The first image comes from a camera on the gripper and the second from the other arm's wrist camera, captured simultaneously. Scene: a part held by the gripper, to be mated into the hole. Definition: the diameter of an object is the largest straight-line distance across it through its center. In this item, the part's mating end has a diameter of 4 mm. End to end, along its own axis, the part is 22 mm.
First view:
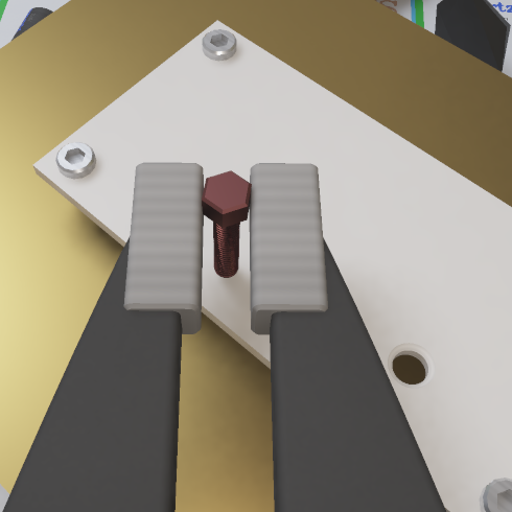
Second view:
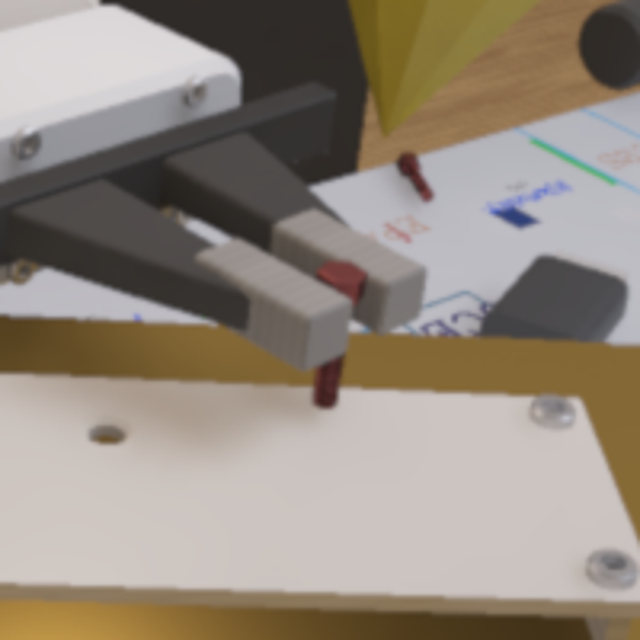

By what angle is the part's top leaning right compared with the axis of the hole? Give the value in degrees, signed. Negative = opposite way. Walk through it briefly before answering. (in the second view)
Lower end at (324, 402)
20 mm back along its center line: (341, 281)
If it were straight, that would be at (341, 281)
The difference has a component of 0.0 px left
At about 7.22 px/mm, that's 0.0 / 7.22 = 0.0 mm
Its top leans asin(0.0 / 20) = 0° that way
So: 0

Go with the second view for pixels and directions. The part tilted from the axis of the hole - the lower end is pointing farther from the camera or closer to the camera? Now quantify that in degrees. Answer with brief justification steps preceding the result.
If it were straight, the part would be seen about 58° from end-on
It's seen about 58° from end-on
Its top leans 58 - 58 = 0°
So: 0°

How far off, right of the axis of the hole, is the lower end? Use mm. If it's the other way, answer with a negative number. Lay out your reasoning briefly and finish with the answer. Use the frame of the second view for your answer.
Lower end at (324, 402), hole at (107, 430)
Gap along the axis ≈ 1.7 mm
Pushed straight in, it lands at (323, 413)
Its miss has a component of 212.7 px right
Scale that way ≈ 7.07 px/mm
Offset = 212.7 / 7.07 = 30.1 mm
So: +30.1

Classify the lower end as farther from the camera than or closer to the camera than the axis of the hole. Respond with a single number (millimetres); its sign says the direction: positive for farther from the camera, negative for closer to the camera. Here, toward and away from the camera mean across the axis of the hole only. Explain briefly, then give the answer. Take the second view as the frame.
The second view: lower end at (324, 402), hole at (107, 430)
The first view: lower end at (226, 267), hole at (411, 365)
Let g be the gap along the axis, d the offset away from the second view's camera, and s the offset to the right in the second view
s ≈ 30.1 mm
In the second view it looks 6.0 mm out along the axis: 0.84 g + 0.55 d - 0.04 s = 6.0
In the first view it looks -2.4 mm out along the axis: 0.42 g - 0.88 d + 0.2 s = -2.4
Solving: g = 1.8 mm, d = 10.4 mm
So: +10.4
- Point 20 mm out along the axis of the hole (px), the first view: (446, 308)
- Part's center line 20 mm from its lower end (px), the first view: (226, 197)
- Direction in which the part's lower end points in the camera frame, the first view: [0.01, 0.52, 0.85]
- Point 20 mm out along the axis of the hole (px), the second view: (116, 305)
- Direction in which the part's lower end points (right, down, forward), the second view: [-0.11, 0.86, 0.51]
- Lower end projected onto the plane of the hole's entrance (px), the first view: (226, 272)

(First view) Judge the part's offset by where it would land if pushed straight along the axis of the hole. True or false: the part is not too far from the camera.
False

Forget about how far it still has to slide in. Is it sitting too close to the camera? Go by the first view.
No
